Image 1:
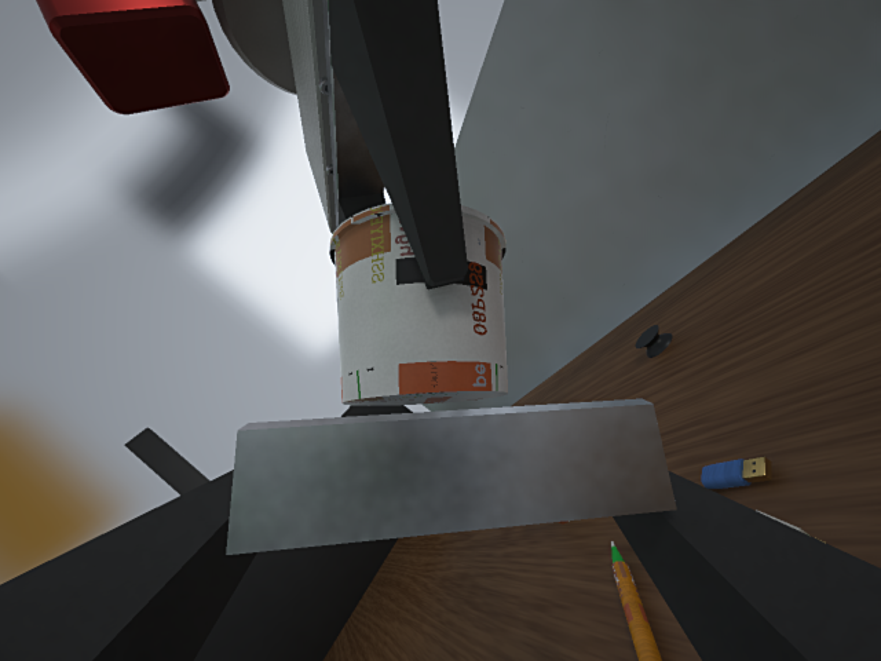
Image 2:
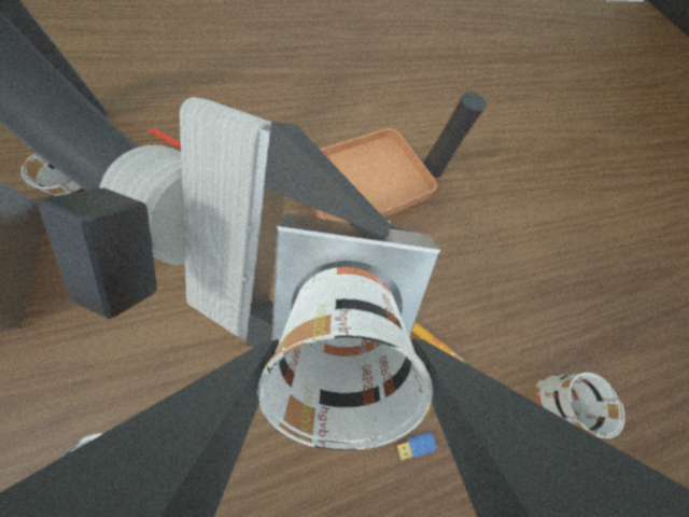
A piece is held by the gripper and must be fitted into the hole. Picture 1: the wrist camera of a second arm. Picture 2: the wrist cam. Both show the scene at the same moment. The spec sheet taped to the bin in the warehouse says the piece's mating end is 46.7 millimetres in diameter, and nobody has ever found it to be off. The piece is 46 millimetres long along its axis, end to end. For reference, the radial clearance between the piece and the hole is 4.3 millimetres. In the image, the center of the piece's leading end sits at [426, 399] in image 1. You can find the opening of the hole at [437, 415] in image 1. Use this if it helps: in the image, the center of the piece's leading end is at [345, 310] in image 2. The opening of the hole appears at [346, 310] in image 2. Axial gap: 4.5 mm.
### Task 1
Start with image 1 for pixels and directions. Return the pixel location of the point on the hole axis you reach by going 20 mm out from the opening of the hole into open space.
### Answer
[433, 347]
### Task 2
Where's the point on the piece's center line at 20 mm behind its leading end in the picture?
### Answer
[423, 332]
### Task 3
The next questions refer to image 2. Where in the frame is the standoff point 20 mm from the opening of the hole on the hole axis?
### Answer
[347, 339]
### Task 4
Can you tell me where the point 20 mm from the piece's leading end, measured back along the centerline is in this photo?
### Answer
[345, 341]
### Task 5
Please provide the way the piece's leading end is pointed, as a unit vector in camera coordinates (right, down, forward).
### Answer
[0.00, -0.45, 0.89]
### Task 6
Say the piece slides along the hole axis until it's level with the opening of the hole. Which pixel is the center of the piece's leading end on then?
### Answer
[345, 304]
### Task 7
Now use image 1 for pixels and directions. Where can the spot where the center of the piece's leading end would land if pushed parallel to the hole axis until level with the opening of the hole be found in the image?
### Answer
[427, 415]
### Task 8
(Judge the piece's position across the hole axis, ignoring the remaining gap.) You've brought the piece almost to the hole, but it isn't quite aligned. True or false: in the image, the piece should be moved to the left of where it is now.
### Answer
False
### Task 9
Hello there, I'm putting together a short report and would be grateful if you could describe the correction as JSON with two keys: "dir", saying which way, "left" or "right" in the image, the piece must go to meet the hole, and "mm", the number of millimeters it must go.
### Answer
{"dir": "right", "mm": 3.1}
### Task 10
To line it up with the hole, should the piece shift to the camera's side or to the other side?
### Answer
the other side
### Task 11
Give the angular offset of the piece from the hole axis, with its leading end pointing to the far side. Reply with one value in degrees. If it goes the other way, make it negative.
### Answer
0
